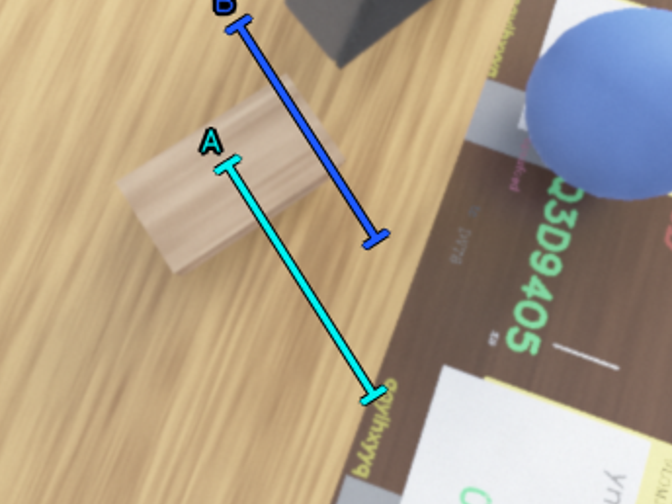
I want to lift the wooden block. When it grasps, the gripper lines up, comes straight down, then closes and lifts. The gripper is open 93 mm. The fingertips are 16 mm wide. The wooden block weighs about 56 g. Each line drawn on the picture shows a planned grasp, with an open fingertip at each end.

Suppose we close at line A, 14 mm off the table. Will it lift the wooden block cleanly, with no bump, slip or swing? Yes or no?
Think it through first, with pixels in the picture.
Open fingertips: (227, 164) and (373, 395)
Way in: a finger hits the wooden block at (206, 160).
Answer: No
